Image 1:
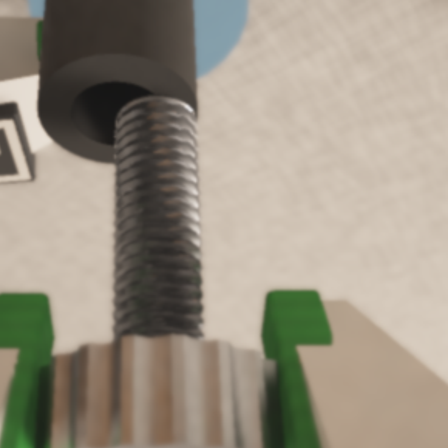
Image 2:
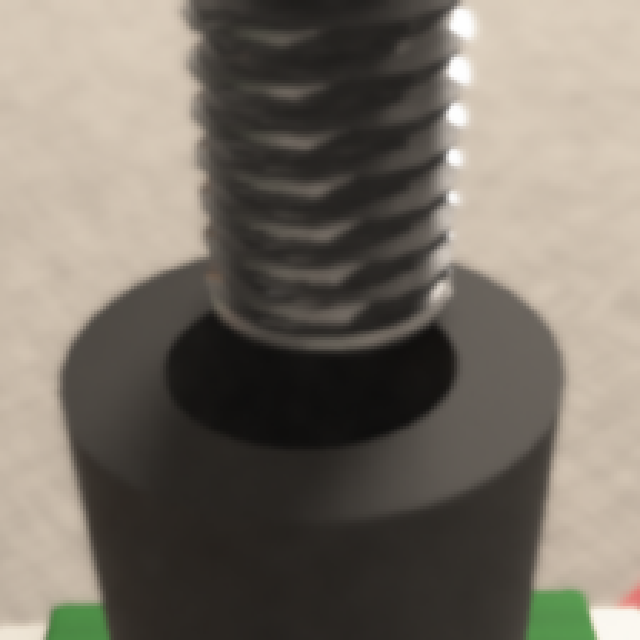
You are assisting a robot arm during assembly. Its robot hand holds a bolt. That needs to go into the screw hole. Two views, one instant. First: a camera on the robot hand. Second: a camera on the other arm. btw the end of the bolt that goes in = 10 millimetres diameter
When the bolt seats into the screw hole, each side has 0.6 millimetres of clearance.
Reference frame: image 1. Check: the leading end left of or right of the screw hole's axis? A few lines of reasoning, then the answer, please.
Leading end at (156, 121), screw hole at (118, 115)
Gap along the axis ≈ 0.1 mm
Pushed straight in, it lands at (156, 120)
Its miss has a component of 38.1 px right
Scale that way ≈ 8.38 px/mm
Offset = 38.1 / 8.38 = 4.5 mm
=> Right

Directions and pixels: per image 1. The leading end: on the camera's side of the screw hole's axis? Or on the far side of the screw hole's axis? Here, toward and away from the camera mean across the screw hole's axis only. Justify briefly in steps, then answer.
Image 1: leading end at (156, 121), screw hole at (118, 115)
Image 2: leading end at (329, 296), screw hole at (310, 361)
Let g be the gap along the axis, d the offset away from image 1's camera, and s the offset to the right in image 1
s ≈ 4.5 mm
In image 1 it looks 0.5 mm out along the axis: 0.76 g + 0.65 d - 0.02 s = 0.5
In image 2 it looks 0.8 mm across the axis (right is positive): 1.0 d + 0.03 s = 0.8
Solving: g = 0.2 mm, d = 0.7 mm
=> Far side

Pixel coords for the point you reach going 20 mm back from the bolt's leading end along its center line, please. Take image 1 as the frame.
(157, 269)

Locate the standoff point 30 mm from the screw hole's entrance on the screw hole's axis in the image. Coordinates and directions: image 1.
(114, 353)

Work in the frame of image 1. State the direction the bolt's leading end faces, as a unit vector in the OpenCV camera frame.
[-0.01, -0.92, 0.39]

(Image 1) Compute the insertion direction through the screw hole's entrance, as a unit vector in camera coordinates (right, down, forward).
[-0.01, -0.92, 0.39]

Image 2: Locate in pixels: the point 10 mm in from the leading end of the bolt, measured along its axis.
(326, 29)

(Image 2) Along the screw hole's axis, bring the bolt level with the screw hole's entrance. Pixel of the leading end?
(329, 299)
